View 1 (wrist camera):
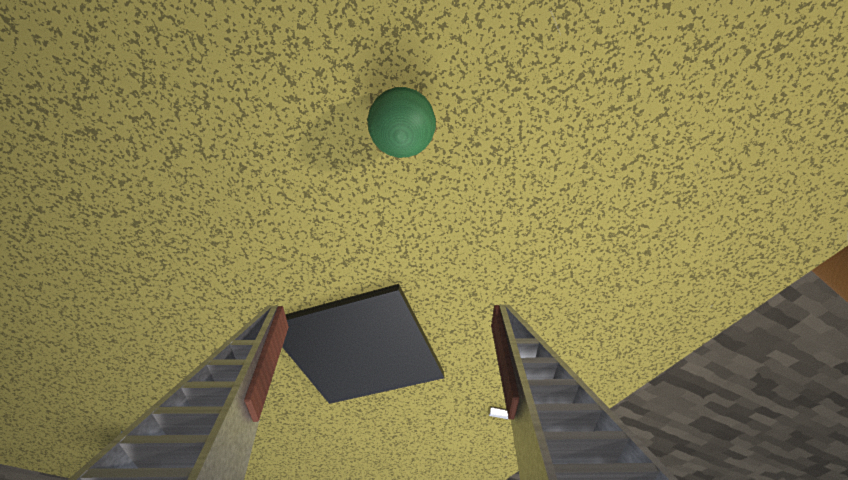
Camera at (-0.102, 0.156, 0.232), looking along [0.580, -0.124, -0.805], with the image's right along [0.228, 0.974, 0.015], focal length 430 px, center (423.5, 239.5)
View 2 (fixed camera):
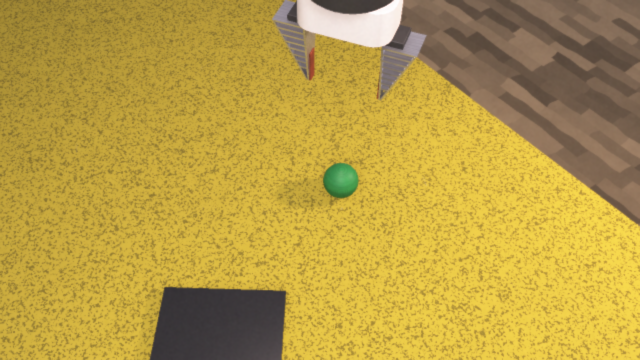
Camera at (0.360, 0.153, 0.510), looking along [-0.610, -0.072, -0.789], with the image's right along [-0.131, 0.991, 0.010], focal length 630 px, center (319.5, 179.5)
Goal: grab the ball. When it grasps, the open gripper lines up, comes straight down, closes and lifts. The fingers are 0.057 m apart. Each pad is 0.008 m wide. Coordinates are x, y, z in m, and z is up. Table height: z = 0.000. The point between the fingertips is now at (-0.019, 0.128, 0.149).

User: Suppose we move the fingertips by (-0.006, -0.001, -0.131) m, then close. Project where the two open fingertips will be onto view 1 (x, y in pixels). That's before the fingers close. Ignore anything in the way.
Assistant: (342, 121) and (453, 121)

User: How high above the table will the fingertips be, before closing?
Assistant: 0.018 m

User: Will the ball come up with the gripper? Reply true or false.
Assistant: true
